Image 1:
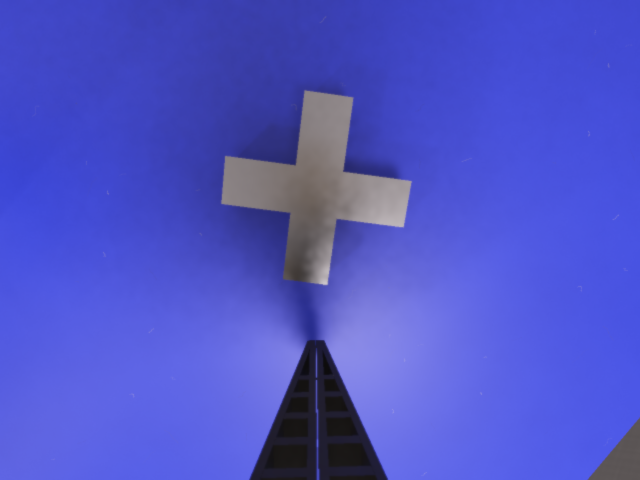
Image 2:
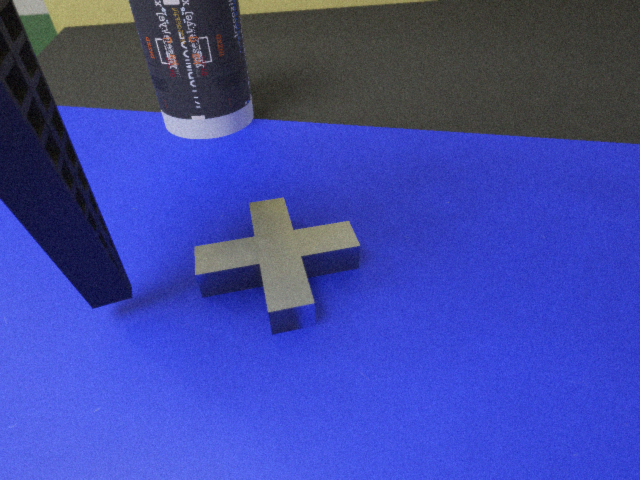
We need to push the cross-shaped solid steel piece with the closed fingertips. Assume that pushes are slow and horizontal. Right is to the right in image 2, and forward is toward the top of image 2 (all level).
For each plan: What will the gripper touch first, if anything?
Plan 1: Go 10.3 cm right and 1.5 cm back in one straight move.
The cross-shaped solid steel piece
